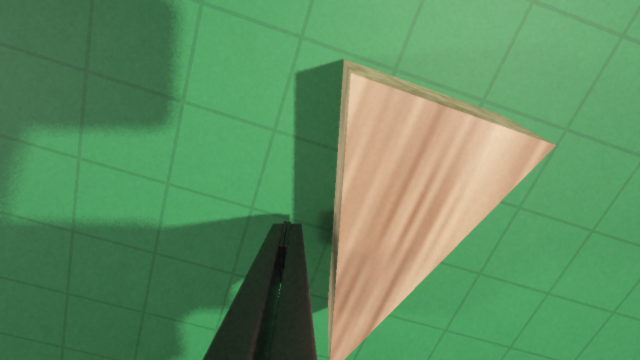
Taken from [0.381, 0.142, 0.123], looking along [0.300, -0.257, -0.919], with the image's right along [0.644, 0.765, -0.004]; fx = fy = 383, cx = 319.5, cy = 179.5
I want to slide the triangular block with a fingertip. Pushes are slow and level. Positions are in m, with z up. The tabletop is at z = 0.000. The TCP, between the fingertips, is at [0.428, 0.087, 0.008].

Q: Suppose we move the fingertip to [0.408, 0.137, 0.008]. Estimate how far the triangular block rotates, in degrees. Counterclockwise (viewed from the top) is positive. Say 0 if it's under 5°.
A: -11

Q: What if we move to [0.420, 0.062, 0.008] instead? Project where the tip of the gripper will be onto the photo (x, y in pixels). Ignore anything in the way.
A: [221, 261]

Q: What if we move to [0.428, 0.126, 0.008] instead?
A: [377, 172]

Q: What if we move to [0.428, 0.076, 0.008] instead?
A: [264, 256]

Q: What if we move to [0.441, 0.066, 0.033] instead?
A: [260, 345]

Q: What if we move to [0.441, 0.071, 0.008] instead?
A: [278, 285]
